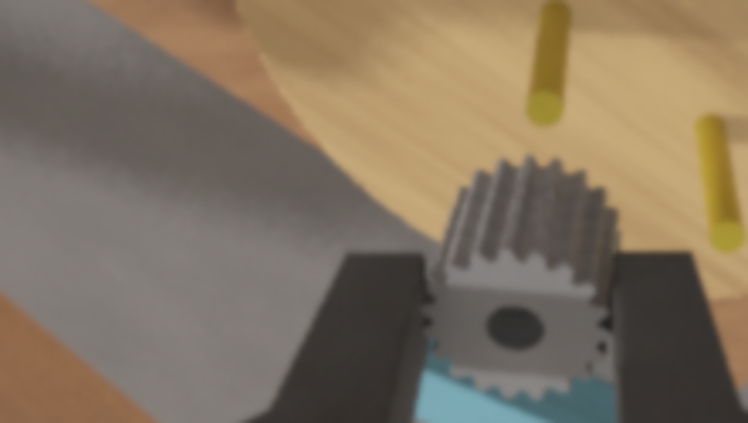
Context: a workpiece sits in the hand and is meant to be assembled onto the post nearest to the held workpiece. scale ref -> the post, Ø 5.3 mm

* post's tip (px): (544, 109)
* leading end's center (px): (535, 227)
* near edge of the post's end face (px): (546, 91)
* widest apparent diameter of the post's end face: 39 px
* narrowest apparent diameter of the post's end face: 35 px
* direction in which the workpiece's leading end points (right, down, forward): [0.09, -0.59, 0.80]
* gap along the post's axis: 31 mm
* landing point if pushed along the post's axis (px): (548, 111)
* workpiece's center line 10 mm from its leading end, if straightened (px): (530, 276)

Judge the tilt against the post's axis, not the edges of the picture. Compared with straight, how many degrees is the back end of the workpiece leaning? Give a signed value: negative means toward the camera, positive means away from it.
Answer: +5°

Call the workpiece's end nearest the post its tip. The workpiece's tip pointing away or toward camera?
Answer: toward

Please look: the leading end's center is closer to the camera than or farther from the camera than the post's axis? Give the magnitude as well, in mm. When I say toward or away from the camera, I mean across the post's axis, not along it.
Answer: 0 mm

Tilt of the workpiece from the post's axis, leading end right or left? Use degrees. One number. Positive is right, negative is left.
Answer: +3

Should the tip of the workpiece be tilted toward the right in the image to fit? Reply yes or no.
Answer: no
